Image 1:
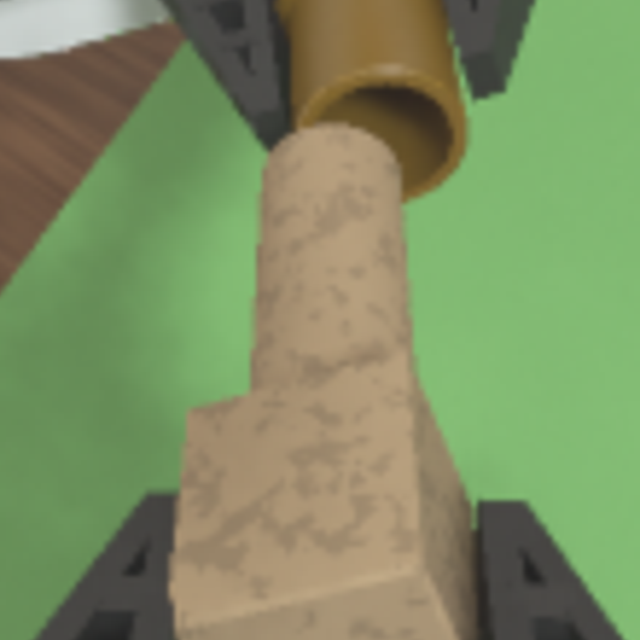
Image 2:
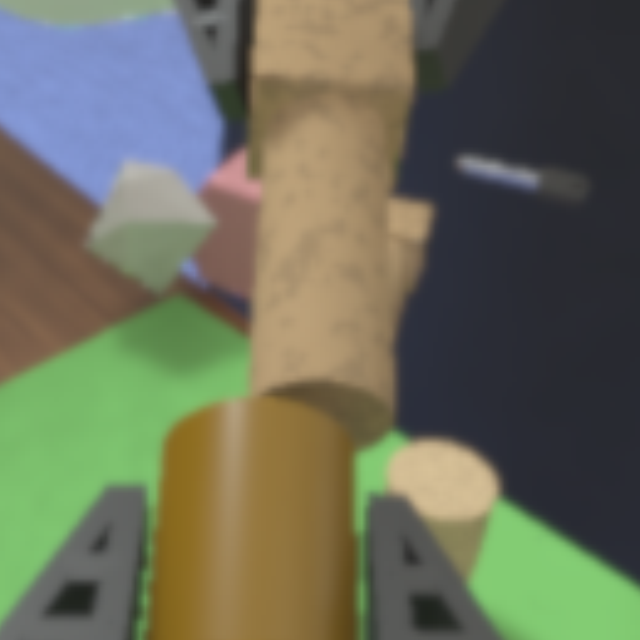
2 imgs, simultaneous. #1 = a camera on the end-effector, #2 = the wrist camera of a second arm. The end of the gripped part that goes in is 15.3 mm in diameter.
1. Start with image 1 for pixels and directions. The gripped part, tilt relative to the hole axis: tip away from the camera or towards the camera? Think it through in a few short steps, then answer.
Tip at (331, 182)
50 mm back along its center line: (335, 551)
If it were straight, that would be at (359, 575)
The difference has a component of 24.7 px towards the camera
At about 7.9 px/mm, that's 24.7 / 7.9 = 3.1 mm
Its rear end leans asin(3.1 / 50) = 4° that way, so its tip points away from the camera
=> Away
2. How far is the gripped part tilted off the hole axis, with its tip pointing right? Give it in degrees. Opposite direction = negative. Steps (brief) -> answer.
Tip at (331, 182)
50 mm back along its center line: (335, 551)
If it were straight, that would be at (359, 575)
The difference has a component of 21.4 px left
At about 12.33 px/mm, that's 21.4 / 12.33 = 1.7 mm
Its rear end leans asin(1.7 / 50) = 2° that way, so its tip points right
=> 2
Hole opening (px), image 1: (382, 141)
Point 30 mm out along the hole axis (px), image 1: (405, 337)
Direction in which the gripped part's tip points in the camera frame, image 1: [-0.02, -0.49, 0.87]
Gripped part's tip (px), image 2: (320, 420)
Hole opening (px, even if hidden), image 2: (258, 452)
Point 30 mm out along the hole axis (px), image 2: (266, 231)
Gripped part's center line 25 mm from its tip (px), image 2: (323, 229)
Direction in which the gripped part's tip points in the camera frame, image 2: [-0.05, 0.71, -0.71]
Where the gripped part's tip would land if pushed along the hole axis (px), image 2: (320, 457)
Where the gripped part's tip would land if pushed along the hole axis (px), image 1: (329, 157)
